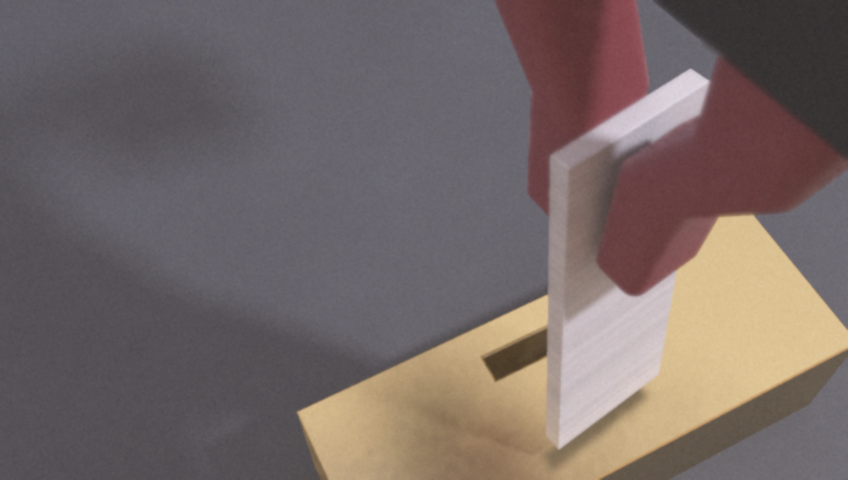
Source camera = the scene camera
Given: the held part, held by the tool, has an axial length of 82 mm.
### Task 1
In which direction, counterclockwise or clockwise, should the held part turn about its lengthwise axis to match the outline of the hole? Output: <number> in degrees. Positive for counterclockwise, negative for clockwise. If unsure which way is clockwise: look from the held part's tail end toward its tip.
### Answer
-10
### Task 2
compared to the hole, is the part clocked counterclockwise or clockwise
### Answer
counterclockwise
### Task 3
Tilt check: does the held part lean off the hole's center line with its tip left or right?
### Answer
Right
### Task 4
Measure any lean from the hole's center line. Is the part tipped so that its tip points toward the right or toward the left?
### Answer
Its tip points toward the right.
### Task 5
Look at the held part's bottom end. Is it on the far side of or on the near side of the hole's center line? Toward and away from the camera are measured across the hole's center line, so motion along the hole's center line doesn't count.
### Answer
Near side
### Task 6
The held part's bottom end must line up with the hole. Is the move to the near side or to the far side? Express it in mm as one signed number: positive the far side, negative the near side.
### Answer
13.9
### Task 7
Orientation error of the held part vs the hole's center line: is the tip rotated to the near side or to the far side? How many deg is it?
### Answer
Near side, 7°
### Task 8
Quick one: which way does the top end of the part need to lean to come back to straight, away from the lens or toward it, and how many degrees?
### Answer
Toward the lens, 7°
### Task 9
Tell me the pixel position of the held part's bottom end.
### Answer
(603, 405)
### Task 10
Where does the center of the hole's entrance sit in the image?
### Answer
(548, 339)
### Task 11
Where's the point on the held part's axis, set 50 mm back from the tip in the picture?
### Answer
(618, 253)
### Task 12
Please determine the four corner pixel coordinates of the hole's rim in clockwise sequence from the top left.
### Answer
(483, 357), (598, 302), (612, 322), (496, 379)
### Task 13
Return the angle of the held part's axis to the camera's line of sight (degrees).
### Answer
31°
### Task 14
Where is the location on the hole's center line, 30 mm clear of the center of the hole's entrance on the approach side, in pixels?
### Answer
(562, 272)
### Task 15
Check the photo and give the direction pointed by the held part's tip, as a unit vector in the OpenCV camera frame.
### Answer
[0.09, 0.64, 0.76]
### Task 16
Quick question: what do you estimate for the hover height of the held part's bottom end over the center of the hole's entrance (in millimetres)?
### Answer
5.6 mm
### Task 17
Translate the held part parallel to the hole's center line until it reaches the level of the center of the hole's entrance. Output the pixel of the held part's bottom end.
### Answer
(599, 415)
